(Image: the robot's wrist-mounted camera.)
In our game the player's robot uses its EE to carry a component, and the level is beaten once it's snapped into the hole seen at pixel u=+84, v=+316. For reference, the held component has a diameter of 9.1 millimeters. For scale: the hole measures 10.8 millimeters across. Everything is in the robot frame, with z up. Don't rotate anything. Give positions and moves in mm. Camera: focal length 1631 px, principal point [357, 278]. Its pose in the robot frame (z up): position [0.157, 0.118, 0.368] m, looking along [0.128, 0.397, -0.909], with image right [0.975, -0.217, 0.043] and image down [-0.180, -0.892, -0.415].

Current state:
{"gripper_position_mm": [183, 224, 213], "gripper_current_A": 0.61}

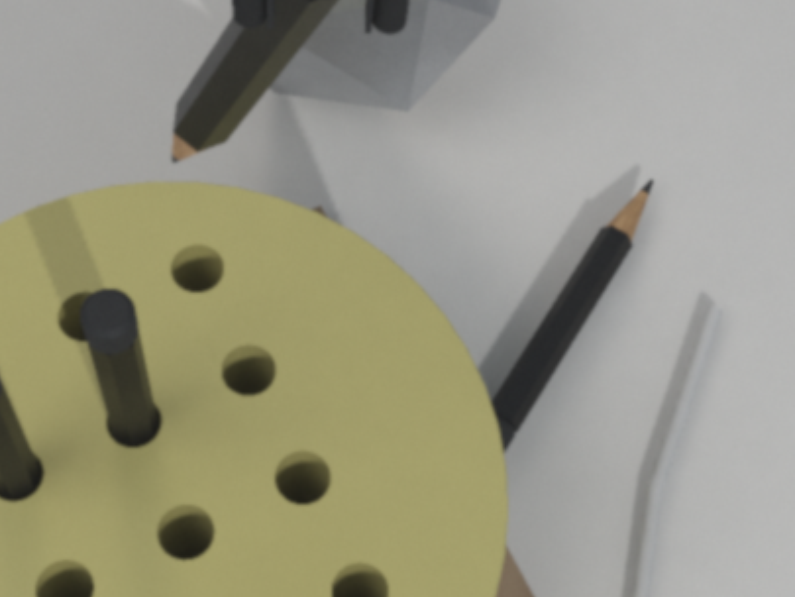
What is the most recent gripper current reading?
0.61 A

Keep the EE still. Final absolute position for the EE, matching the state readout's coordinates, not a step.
[183, 224, 213]

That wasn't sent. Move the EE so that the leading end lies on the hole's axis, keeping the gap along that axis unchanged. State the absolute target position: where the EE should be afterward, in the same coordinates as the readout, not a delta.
[162, 234, 213]
